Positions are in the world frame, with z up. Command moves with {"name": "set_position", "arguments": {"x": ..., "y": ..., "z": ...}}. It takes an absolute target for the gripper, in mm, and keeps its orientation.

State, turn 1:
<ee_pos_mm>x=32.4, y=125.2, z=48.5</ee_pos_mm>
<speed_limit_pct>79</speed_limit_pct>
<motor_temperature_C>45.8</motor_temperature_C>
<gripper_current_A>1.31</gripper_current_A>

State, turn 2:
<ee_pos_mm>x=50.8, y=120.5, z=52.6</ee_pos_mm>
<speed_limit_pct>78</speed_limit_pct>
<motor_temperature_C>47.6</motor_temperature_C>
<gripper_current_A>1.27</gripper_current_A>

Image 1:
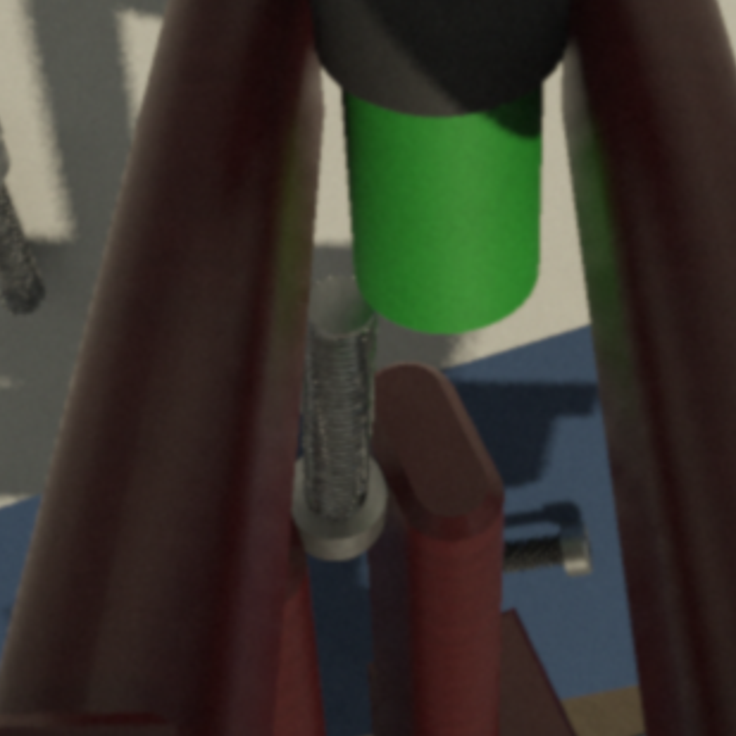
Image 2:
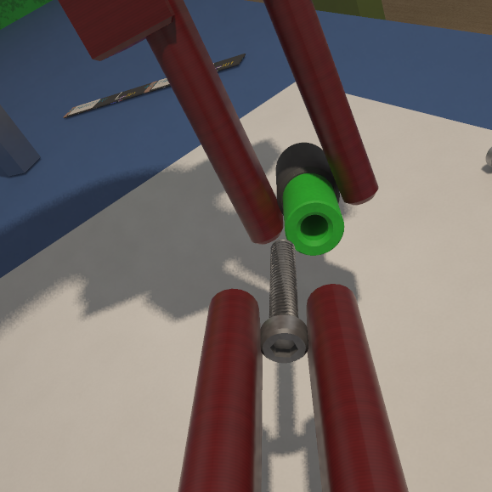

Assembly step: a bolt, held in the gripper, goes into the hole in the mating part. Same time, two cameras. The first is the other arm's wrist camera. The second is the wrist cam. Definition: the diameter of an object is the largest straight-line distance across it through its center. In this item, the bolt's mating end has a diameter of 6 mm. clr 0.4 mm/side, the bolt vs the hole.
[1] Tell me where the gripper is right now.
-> x=50.8, y=120.5, z=52.6
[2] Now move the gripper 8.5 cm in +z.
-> {"name": "set_position", "arguments": {"x": 50.8, "y": 120.5, "z": 137.6}}
